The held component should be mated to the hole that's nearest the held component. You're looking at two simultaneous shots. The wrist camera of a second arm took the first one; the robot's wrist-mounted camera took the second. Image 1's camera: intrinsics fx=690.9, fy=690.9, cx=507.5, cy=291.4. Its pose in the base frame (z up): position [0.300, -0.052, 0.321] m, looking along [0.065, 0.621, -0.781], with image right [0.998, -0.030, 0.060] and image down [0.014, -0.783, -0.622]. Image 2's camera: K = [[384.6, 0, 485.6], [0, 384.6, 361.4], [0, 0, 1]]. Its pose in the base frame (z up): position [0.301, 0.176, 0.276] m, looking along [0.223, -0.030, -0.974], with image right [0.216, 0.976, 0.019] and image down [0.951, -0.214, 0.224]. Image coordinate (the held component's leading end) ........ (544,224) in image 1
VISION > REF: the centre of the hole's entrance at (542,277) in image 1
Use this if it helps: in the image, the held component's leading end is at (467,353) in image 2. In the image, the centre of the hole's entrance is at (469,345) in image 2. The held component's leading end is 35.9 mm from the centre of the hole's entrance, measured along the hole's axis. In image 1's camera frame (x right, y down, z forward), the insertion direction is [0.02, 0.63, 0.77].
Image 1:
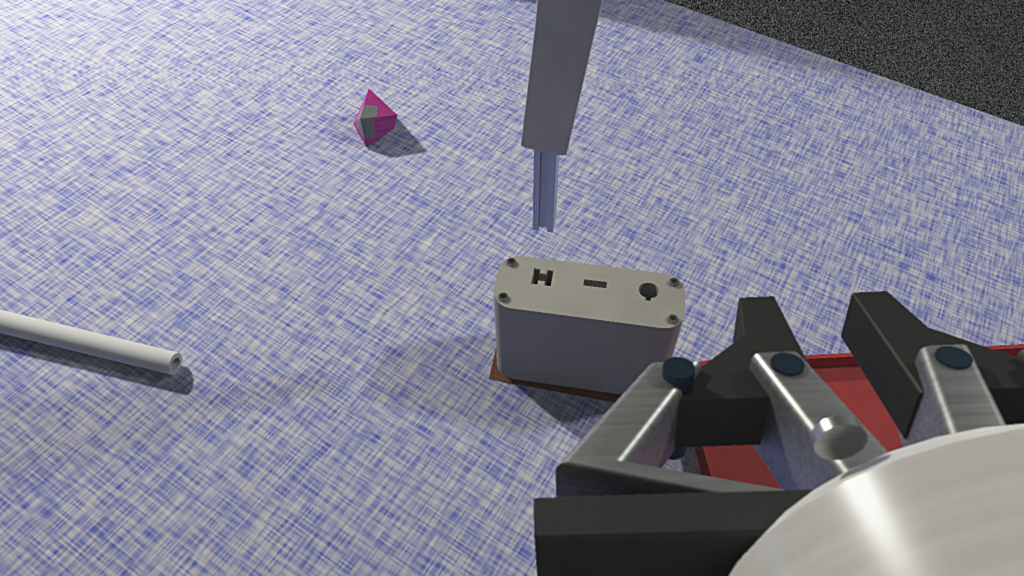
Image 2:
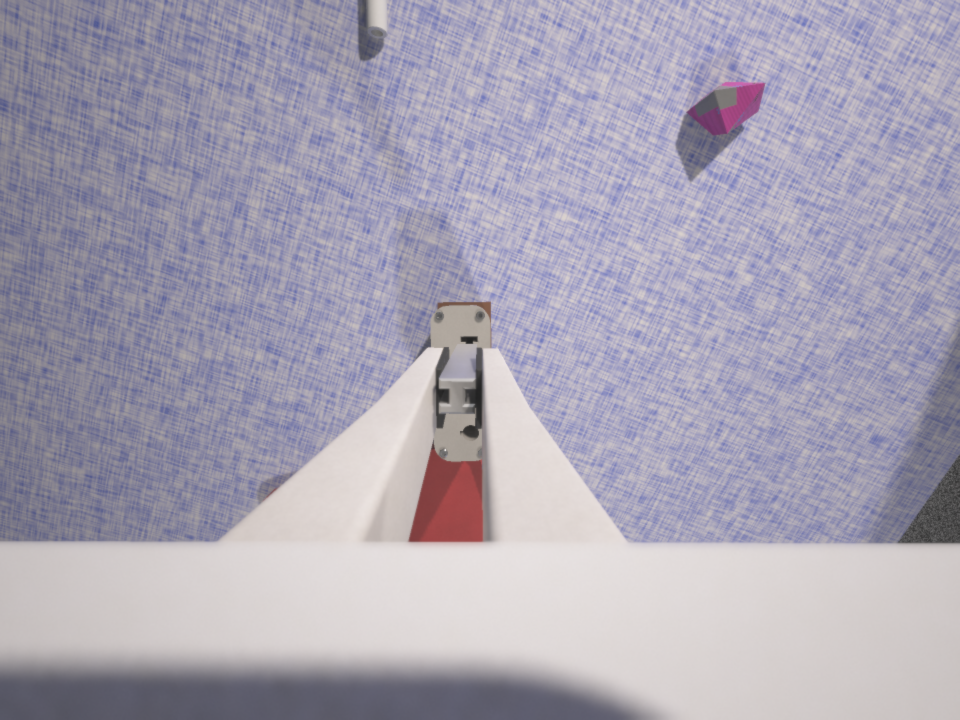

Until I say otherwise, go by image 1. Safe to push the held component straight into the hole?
Yes. It's lined up and straight, so guide it straight in.
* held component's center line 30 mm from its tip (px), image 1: (546,173)
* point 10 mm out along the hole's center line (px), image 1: (542,263)
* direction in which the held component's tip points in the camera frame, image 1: [0.02, 0.63, 0.77]
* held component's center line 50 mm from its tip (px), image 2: (462,371)
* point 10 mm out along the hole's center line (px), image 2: (468,347)
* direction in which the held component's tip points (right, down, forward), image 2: [-0.02, -0.15, 0.99]
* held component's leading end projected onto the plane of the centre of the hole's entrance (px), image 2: (469,345)
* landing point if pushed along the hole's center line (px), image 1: (542,277)
